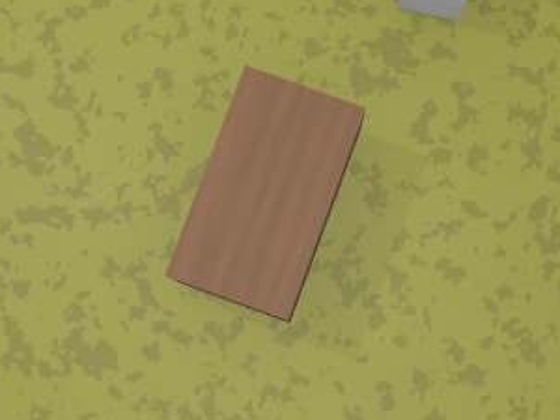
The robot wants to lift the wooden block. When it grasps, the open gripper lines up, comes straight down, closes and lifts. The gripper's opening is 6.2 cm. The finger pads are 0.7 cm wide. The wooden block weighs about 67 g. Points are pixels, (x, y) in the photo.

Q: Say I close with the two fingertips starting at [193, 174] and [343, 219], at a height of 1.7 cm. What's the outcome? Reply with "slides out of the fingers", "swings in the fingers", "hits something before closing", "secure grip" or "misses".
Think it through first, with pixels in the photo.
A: Way in: clear.
The fingers overlap it by 0.8 cm from their tips.
Width at the pads: 4.9 cm
Once gripped, the pads press on it head-on.
Weight: about 67 g
Center of mass: [268, 198], 0.0 cm horizontally from the middle of where it's gripped
The pads can hold that.
Answer: secure grip
